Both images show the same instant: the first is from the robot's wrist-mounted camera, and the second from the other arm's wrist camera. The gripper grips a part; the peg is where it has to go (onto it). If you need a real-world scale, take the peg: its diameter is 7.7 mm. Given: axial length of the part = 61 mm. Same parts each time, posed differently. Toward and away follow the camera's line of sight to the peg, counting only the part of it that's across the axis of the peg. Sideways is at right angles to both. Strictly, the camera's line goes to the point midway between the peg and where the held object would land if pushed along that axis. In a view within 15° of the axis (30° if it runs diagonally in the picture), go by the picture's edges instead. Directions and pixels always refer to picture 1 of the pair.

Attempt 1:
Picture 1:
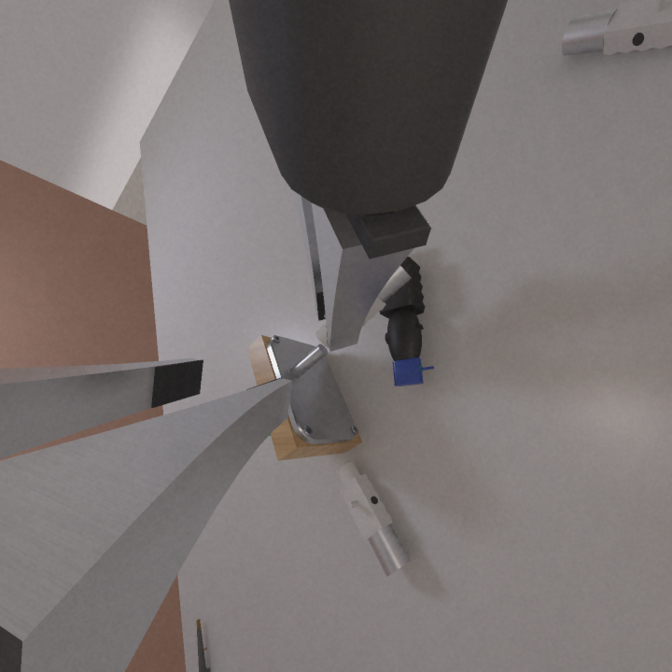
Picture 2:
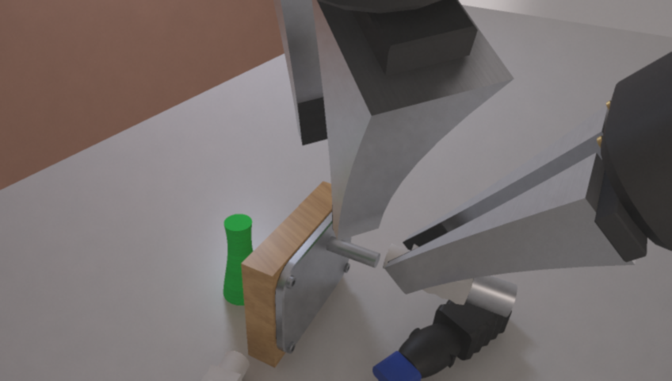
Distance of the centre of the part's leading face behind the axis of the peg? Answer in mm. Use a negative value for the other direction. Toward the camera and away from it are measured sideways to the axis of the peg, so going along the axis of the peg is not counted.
2

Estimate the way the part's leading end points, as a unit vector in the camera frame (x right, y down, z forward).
[-0.71, 0.65, 0.28]

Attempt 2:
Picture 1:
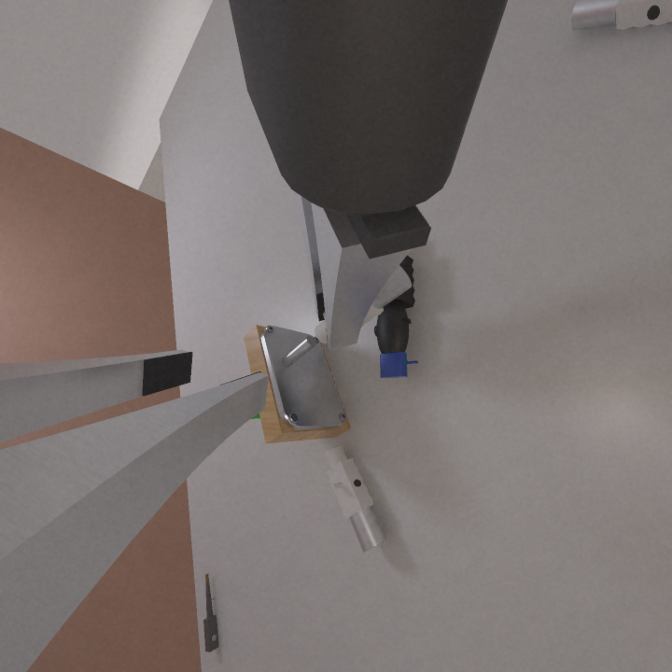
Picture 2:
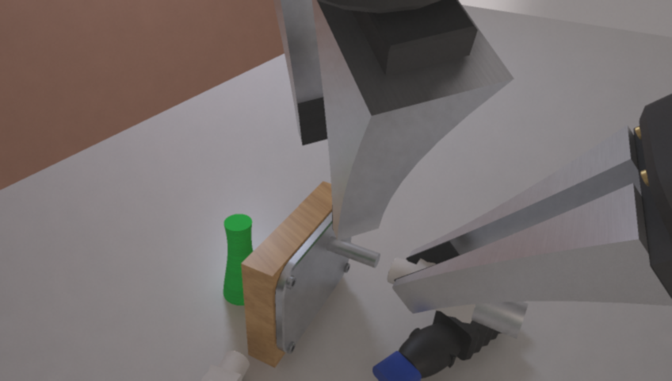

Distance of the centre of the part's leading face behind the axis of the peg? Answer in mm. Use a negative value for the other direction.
0

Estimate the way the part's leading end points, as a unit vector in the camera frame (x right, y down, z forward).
[-0.67, 0.50, 0.55]

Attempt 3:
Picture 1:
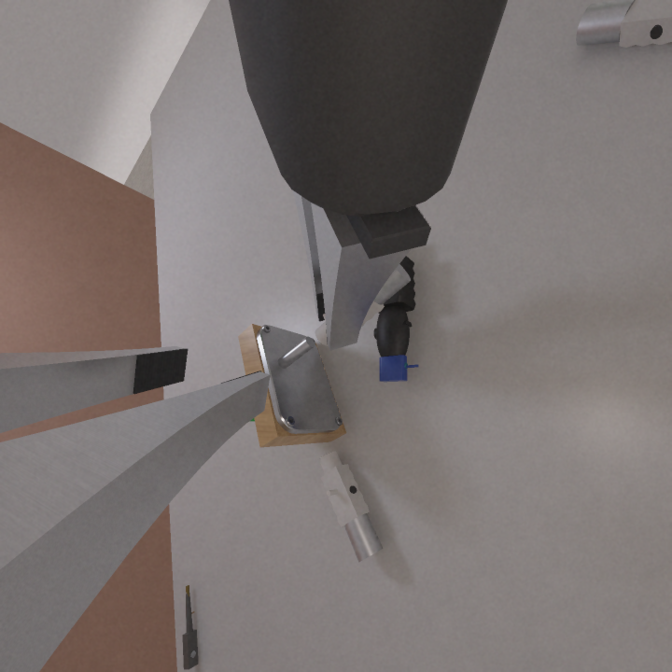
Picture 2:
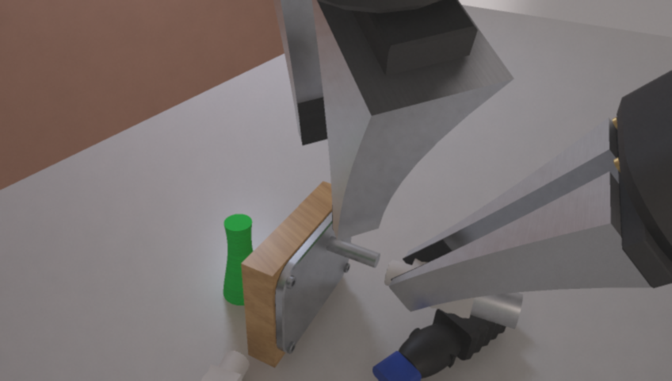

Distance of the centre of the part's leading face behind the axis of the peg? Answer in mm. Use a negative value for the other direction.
4

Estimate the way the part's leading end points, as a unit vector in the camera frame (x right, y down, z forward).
[-0.67, 0.58, 0.46]

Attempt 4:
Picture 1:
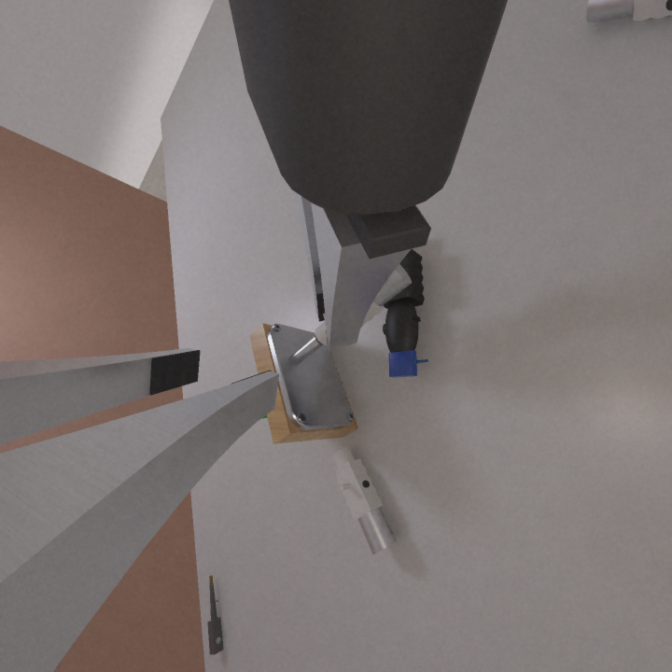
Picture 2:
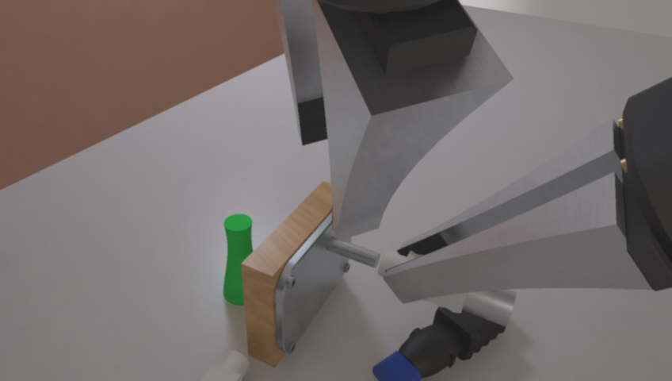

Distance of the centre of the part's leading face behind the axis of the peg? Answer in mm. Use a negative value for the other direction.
0

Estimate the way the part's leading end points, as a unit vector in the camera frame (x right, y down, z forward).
[-0.68, 0.55, 0.49]

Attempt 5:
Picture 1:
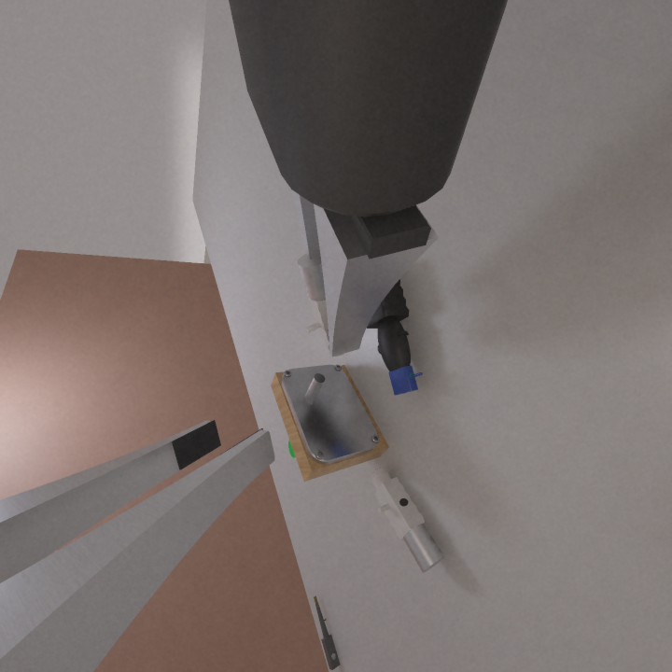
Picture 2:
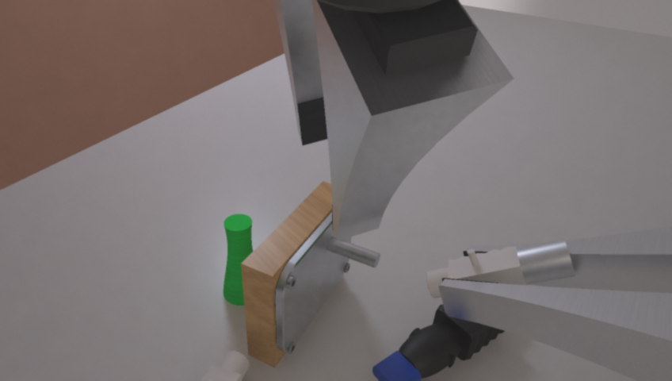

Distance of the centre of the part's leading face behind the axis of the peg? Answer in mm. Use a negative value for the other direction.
2

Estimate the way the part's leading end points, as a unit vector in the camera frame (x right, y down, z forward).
[0.20, 0.74, 0.64]

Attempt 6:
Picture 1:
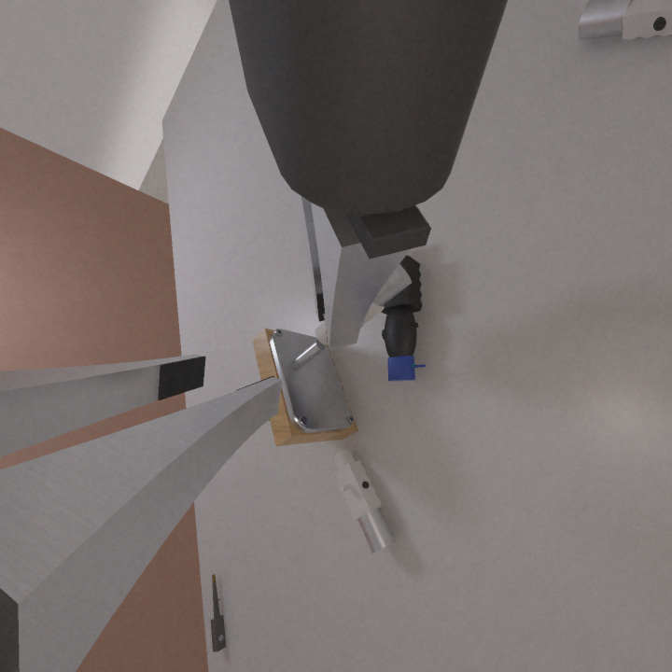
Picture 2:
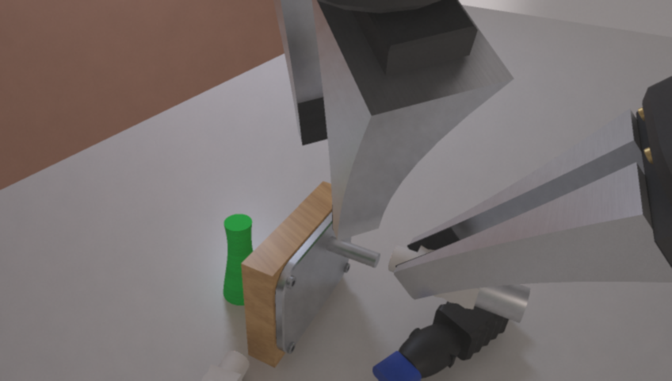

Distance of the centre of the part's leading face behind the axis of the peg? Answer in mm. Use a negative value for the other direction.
-4

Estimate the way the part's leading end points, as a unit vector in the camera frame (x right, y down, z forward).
[-0.68, 0.55, 0.49]
